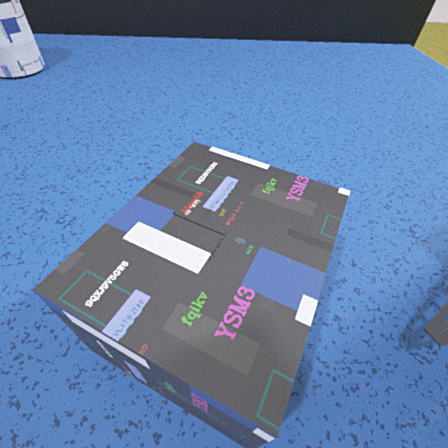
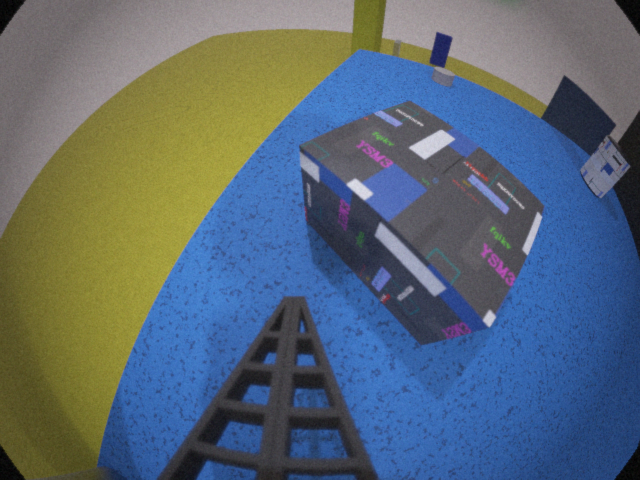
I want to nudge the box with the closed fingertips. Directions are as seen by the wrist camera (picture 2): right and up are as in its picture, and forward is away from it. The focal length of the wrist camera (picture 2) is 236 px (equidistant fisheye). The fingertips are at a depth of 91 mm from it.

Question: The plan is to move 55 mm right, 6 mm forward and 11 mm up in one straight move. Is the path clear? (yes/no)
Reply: no
